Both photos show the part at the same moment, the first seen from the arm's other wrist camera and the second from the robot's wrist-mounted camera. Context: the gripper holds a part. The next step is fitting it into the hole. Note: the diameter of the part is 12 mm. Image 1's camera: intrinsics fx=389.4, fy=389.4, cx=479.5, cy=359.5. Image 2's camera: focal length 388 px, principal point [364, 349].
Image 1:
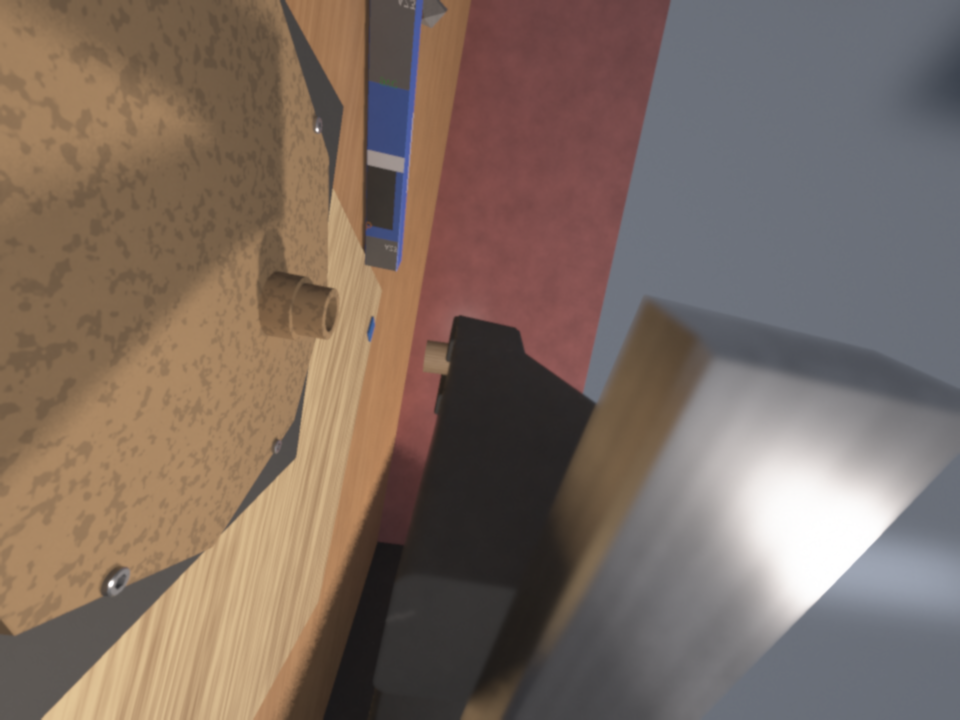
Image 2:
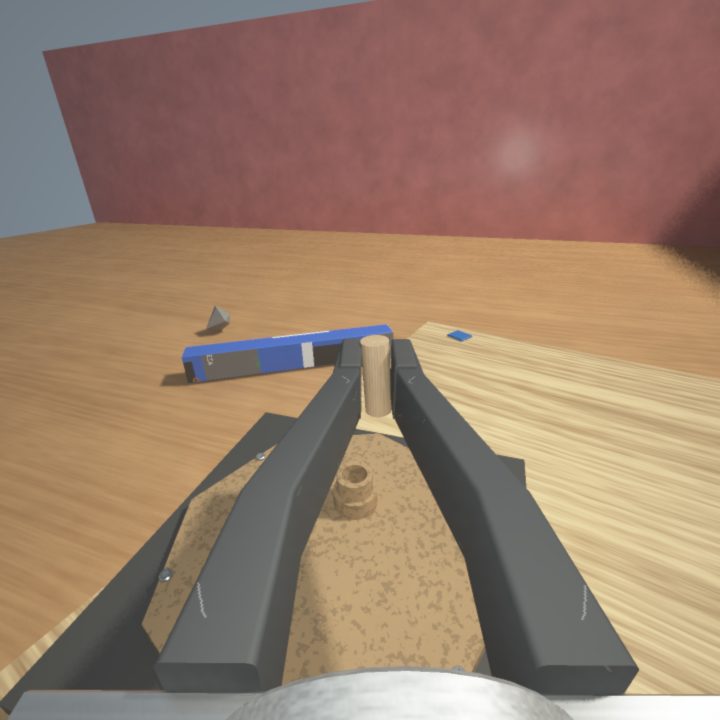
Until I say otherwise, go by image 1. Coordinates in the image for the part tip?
[425, 355]
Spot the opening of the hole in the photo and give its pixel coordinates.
[331, 314]
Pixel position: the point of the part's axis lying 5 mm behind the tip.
[438, 357]
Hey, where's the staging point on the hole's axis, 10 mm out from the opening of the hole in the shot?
[361, 319]
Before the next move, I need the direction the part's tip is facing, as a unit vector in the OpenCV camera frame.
[-0.99, -0.13, -0.11]
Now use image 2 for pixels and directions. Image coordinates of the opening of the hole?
[354, 473]
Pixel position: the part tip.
[378, 409]
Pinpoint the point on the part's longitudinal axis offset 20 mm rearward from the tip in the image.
[376, 370]
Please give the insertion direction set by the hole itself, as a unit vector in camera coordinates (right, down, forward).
[0.02, 0.90, 0.44]
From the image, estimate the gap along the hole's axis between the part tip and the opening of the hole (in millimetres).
33.2 mm
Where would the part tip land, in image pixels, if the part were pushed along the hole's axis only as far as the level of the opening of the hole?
[378, 465]
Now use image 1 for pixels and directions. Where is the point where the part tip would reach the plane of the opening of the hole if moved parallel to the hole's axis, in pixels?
[335, 339]
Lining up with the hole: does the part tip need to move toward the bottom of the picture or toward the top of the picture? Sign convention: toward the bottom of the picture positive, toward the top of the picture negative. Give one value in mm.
-8.5
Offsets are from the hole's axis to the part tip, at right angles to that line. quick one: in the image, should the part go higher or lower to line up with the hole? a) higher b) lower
a
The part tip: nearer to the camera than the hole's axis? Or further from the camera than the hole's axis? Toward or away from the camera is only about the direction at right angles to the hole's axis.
Further
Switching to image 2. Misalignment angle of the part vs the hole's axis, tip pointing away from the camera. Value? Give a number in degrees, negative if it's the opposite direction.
-1
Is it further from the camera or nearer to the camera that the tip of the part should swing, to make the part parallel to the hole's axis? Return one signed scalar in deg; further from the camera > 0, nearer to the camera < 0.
1
